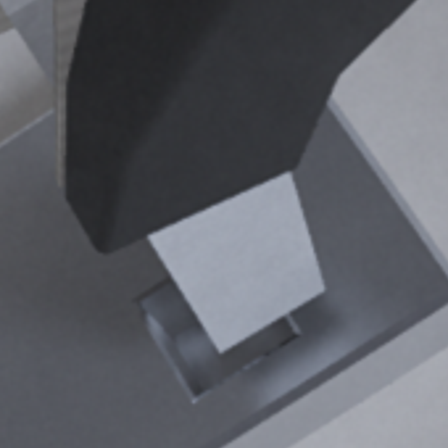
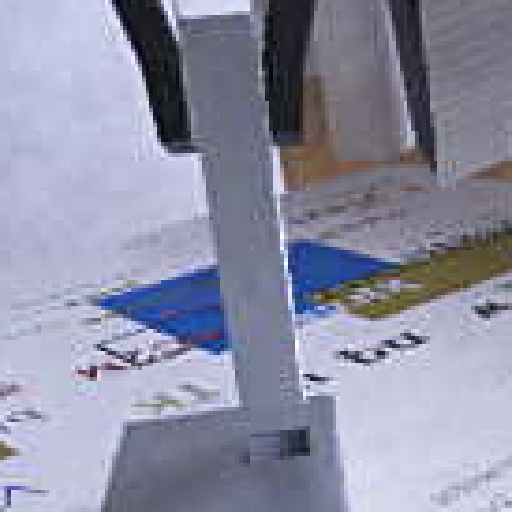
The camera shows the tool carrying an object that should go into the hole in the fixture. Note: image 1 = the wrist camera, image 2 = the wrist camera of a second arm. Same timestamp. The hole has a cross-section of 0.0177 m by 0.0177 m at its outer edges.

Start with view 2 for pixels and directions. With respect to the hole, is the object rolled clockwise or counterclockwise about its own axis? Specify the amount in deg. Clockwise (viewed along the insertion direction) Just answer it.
1 degree clockwise

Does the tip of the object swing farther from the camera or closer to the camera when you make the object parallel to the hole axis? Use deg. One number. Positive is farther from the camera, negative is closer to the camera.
+3

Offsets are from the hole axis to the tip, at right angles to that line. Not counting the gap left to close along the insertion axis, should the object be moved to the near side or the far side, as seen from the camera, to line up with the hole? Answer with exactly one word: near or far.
near

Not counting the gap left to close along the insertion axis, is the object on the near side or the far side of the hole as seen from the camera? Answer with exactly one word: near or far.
far

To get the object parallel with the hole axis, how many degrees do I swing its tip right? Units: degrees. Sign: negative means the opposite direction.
+2

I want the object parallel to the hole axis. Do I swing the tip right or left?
right

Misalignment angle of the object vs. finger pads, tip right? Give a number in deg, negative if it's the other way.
0
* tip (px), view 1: x=242, y=272
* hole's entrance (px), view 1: x=215, y=316
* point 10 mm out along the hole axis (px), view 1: x=199, y=297
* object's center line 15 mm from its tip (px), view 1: x=226, y=237
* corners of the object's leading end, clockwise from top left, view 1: x=161, y=254, x=263, y=193, x=325, y=290, x=220, y=353
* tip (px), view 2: x=273, y=396
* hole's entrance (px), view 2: x=277, y=445
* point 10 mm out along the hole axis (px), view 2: x=270, y=412
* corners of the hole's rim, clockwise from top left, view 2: x=245, y=436, x=308, y=427, x=309, y=453, x=244, y=463
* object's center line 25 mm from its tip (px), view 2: x=260, y=311
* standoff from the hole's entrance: 11.7 mm
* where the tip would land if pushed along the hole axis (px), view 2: x=280, y=434
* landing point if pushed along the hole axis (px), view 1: x=258, y=295

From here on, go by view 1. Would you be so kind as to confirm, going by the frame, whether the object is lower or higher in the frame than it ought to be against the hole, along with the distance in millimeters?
Higher, 2.7 mm

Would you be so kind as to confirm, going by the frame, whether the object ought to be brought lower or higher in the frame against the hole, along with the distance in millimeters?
Lower, 2.7 mm
